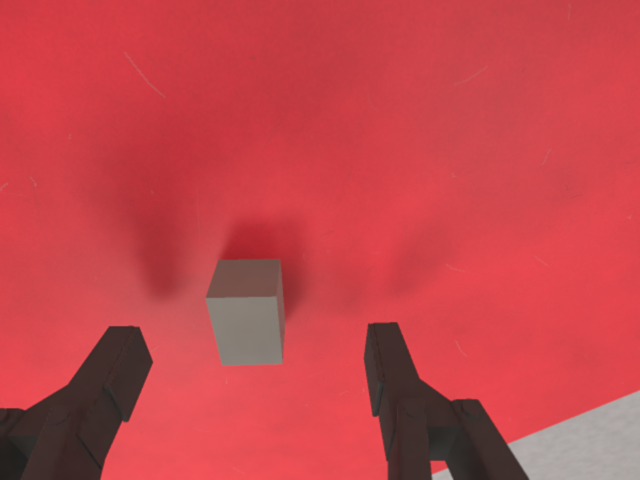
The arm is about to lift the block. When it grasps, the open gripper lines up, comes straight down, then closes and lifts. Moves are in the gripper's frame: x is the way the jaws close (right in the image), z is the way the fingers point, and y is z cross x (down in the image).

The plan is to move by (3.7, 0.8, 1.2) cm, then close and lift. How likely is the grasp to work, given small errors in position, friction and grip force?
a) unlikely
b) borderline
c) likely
a

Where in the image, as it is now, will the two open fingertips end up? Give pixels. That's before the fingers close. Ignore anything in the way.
(262, 332) and (453, 329)

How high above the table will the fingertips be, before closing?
0.5 cm
